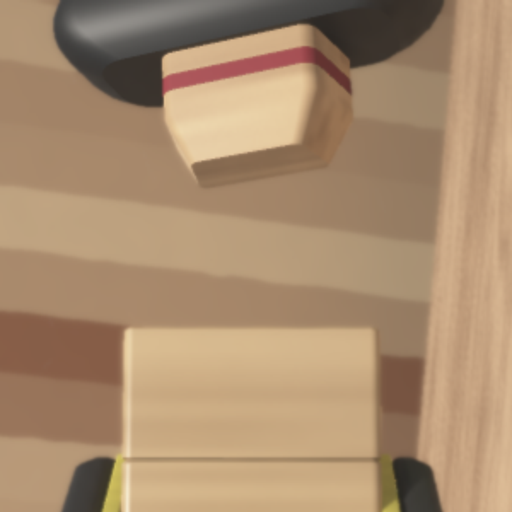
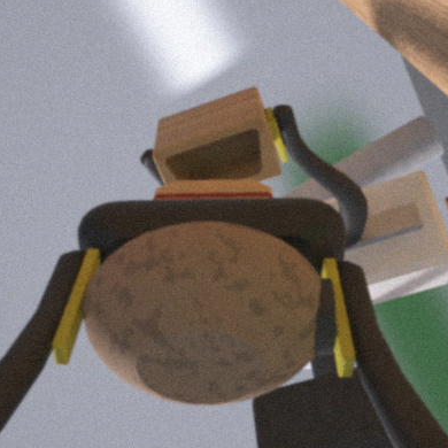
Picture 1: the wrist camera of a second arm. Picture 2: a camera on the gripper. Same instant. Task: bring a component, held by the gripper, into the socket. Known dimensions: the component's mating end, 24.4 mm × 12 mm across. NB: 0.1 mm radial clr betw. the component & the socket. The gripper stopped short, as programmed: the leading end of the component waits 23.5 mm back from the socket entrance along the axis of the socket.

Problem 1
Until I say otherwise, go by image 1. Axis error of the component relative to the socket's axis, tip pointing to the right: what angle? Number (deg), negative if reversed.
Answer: 3
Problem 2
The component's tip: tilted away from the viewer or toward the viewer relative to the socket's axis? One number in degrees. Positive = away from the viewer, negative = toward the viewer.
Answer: 0
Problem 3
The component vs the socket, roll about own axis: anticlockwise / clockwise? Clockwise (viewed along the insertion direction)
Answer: Clockwise
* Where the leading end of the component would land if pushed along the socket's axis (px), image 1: (254, 347)
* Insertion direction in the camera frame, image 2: [-0.02, -0.53, 0.85]
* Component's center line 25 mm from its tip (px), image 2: (210, 260)
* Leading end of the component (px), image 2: (215, 197)
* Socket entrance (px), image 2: (217, 164)
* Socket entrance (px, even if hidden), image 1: (254, 342)
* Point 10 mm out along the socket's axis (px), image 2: (218, 181)
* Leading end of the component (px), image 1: (255, 166)
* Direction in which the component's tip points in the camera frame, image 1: [0.06, 0.99, -0.10]
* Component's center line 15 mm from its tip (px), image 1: (248, 54)
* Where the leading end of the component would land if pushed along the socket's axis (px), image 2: (214, 154)
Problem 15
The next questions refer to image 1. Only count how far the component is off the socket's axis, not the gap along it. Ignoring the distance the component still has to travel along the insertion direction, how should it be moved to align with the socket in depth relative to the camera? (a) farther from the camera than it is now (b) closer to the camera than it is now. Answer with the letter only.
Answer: b
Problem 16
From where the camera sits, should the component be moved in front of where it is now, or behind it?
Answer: in front
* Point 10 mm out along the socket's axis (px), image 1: (254, 263)
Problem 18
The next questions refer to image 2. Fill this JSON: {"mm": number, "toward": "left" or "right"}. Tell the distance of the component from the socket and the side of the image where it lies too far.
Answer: {"mm": 0.8, "toward": "left"}
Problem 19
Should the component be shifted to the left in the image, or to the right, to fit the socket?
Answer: It should be shifted to the right.
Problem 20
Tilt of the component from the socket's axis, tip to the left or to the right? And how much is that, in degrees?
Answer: Right, 3°
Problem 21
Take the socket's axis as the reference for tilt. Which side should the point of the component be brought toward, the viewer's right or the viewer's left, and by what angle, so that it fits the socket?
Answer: The viewer's left, 3°
